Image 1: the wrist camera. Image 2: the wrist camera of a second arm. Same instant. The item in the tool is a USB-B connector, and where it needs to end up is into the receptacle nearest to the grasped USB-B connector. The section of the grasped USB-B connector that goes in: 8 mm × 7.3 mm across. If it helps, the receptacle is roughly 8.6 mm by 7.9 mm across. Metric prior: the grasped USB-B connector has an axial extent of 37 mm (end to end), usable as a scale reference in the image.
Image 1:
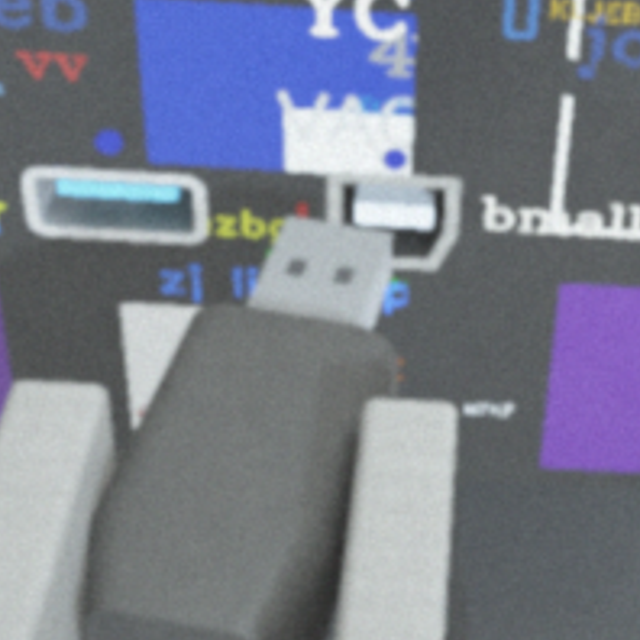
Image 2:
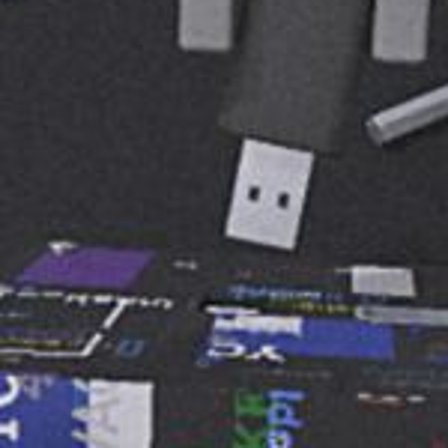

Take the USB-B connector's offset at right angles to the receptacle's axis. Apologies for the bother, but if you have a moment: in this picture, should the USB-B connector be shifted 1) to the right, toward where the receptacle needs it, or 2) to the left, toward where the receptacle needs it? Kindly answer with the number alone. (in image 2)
2
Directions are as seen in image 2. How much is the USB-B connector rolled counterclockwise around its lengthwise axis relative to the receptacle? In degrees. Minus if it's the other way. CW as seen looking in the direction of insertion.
0
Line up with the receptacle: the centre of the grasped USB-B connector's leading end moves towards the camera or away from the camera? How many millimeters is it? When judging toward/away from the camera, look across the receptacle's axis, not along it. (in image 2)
away, 4.3 mm
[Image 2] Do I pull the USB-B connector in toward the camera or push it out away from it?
Push it out away from the camera, 4.3 mm.
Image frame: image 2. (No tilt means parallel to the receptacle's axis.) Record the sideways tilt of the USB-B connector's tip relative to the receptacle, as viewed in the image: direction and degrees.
Left, 9°
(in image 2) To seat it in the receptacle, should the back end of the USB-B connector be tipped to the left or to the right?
left
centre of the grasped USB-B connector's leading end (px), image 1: (340, 259)
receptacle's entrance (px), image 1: (393, 221)
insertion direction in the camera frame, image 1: [-0.01, -0.59, 0.81]
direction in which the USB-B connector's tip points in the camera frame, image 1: [0.15, -0.56, 0.81]
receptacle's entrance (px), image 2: (233, 305)
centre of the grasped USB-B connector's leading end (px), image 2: (261, 237)
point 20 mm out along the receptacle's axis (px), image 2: (239, 145)
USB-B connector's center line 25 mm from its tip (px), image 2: (304, 32)
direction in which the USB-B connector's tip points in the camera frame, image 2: [-0.22, 0.95, 0.22]
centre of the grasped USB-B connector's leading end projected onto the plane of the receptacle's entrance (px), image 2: (257, 314)
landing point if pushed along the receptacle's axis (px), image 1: (352, 181)
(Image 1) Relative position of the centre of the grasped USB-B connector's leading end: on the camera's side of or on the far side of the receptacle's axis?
camera's side
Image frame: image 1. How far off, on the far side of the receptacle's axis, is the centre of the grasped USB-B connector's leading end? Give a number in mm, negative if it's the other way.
-3.8
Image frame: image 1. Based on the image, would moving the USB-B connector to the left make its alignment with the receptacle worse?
Yes
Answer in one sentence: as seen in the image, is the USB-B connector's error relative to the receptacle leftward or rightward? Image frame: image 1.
Its error is leftward.
